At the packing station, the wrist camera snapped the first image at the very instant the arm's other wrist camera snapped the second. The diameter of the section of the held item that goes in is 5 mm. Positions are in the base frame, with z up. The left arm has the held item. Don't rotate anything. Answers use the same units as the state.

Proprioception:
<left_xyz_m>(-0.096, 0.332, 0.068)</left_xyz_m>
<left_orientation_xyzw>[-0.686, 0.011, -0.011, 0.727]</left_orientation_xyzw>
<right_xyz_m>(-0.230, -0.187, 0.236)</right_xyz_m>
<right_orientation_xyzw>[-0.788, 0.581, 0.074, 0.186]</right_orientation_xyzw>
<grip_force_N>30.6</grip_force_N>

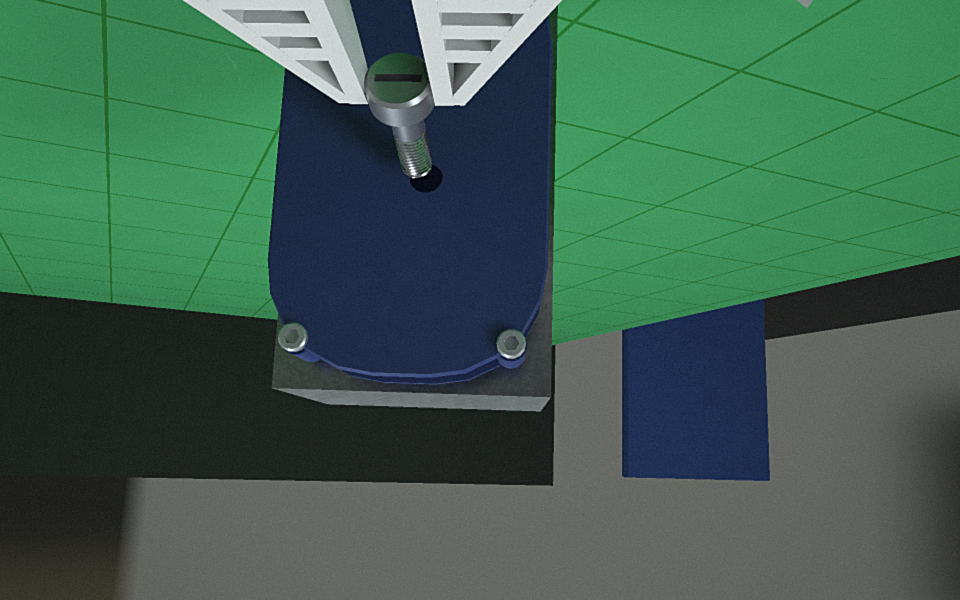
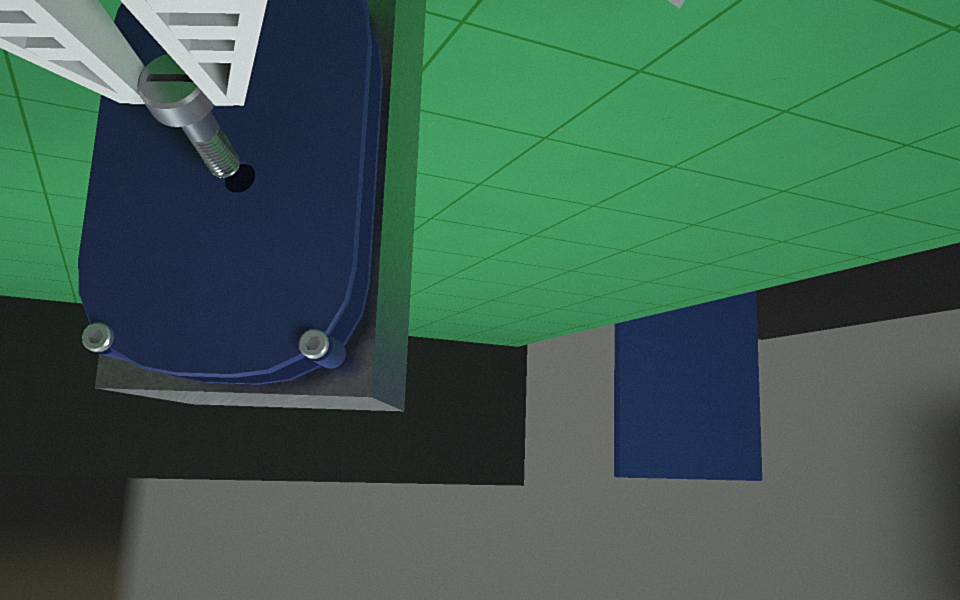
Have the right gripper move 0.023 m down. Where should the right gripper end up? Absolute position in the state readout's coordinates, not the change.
(-0.230, -0.187, 0.213)
